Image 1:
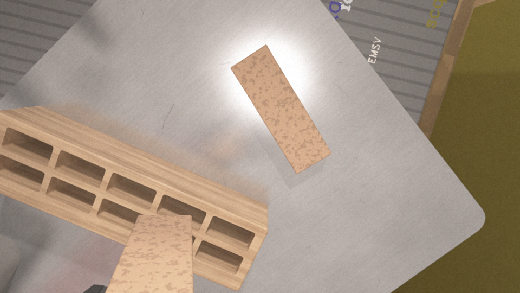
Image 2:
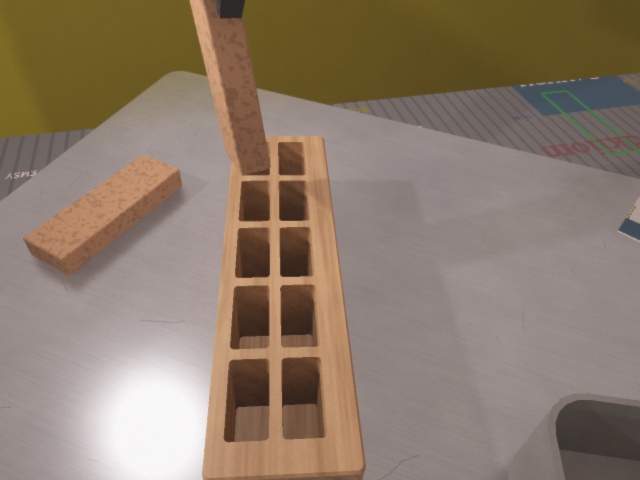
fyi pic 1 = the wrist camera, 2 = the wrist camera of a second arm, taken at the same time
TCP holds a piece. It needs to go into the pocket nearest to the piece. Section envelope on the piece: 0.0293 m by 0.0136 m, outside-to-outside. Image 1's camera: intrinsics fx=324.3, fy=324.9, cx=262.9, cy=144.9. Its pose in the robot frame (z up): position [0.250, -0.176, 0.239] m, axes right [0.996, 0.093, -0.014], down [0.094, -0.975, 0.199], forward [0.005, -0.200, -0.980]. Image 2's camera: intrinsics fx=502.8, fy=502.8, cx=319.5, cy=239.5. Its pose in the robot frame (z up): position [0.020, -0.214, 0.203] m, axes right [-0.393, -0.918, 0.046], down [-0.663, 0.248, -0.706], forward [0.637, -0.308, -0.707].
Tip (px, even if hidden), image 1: [164, 226]
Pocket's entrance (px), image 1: [181, 212]
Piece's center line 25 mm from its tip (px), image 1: [161, 245]
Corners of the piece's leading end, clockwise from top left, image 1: [139, 215], [190, 216], [189, 236], [138, 236]
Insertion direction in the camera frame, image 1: [0.01, -0.20, 0.98]
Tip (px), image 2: [247, 160]
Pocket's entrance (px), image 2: [255, 200]
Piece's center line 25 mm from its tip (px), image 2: [236, 106]
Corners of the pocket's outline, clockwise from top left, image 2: [241, 180], [270, 180], [270, 221], [238, 221]
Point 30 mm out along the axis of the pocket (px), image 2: [252, 149]
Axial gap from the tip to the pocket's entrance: 26 mm
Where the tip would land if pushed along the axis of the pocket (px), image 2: [250, 204]
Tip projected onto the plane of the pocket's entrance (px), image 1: [177, 208]
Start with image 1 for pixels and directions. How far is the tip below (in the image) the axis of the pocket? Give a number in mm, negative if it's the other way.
-3
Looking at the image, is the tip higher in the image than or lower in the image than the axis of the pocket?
Higher
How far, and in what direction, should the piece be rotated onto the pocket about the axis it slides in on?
19 degrees clockwise
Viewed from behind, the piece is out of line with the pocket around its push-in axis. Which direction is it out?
Counterclockwise
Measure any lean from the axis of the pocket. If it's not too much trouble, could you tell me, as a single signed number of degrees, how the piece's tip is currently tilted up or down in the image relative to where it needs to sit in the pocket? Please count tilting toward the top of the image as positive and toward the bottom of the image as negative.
-3°
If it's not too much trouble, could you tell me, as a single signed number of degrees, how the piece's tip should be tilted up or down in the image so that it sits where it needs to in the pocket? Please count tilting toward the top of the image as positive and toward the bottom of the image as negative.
+3°
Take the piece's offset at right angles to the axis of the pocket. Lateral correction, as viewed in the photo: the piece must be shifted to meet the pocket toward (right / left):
Right
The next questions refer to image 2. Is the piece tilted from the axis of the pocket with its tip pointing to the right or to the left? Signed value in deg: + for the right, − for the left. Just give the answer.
8
